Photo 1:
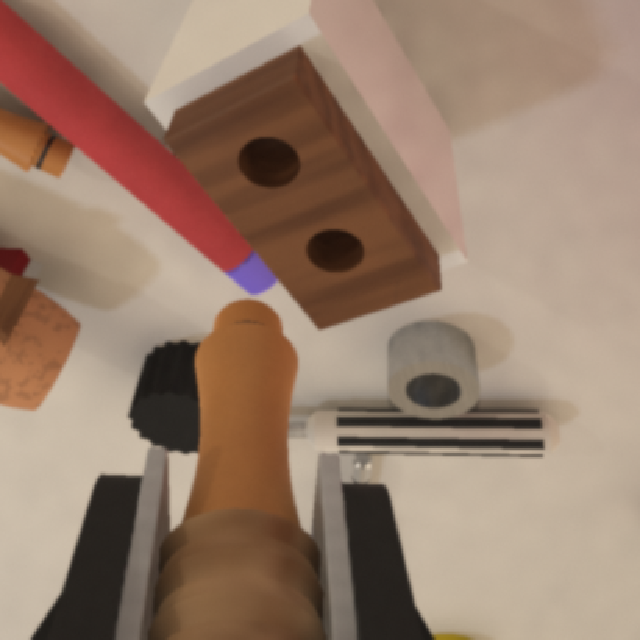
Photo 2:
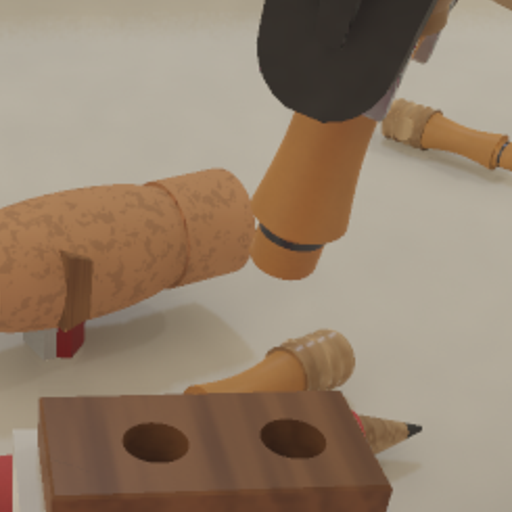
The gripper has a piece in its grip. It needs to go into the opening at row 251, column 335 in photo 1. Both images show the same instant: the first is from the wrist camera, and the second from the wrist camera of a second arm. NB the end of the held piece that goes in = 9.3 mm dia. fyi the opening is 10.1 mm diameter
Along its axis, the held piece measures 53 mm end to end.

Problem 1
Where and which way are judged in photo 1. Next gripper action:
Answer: Swing the piece's back end 6 degrees left and 11 degrees to the far side, pivoting on its leading end. Shift the piece 11.7 mm right and 10.4 mm to the far side. Then push it straight in.
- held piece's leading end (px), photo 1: (247, 325)
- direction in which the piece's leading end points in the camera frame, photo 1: [0.02, -0.45, 0.90]
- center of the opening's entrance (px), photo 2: (155, 442)
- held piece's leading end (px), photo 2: (282, 259)
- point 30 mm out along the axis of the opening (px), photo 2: (176, 261)
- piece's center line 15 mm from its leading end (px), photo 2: (317, 164)
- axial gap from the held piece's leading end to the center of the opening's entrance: 28.4 mm
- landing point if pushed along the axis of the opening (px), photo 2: (250, 426)
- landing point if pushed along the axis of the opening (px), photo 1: (271, 196)
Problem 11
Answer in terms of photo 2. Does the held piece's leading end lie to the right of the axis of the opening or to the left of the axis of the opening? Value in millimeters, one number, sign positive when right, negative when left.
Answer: 13.8
